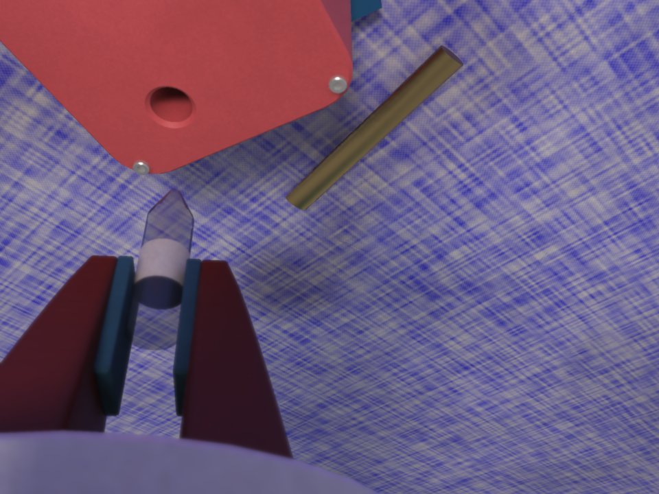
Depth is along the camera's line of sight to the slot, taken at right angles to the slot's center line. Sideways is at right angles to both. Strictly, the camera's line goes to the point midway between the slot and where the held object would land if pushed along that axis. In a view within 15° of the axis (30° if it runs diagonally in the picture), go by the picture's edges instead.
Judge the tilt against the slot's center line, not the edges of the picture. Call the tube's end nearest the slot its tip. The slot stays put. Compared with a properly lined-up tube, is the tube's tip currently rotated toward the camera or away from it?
The tip is rotated 4° away from the camera.

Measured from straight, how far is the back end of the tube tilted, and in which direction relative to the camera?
4°, toward the camera

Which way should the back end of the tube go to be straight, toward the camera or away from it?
Away from the camera, by 4°.

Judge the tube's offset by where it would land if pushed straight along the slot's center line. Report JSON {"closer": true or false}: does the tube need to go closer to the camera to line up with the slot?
{"closer": false}

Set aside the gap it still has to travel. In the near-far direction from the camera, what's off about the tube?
It's too near the camera.

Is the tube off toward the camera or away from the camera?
toward the camera

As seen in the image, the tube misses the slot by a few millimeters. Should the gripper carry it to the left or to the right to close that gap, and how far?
To the left, 5.5 mm

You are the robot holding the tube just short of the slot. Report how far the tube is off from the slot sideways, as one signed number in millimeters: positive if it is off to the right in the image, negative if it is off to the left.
+5.5 mm

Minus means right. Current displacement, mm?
-5.5 mm

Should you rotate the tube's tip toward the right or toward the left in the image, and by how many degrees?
Toward the right, 3°

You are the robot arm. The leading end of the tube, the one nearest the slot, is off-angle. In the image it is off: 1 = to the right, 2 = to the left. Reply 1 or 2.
2

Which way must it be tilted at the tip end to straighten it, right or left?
right
